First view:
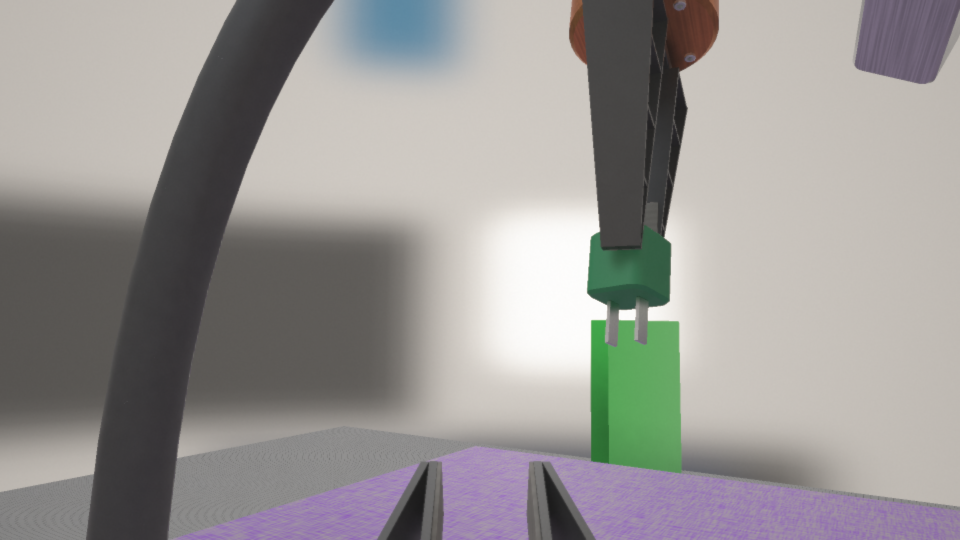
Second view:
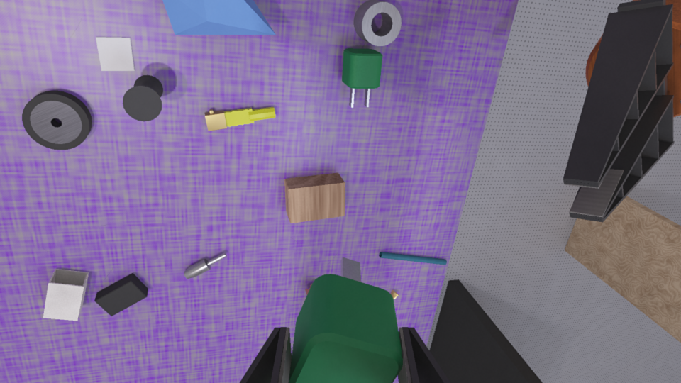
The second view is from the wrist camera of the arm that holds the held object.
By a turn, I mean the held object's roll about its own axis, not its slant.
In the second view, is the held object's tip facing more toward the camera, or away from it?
away

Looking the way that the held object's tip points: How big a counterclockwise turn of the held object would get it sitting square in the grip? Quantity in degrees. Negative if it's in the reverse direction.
21

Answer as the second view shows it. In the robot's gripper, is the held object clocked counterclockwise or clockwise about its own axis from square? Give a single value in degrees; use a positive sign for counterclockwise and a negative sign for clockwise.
-21

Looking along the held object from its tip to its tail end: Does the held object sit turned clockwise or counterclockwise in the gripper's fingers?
counterclockwise

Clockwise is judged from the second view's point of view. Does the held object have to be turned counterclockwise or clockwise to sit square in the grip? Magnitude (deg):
counterclockwise, 21°
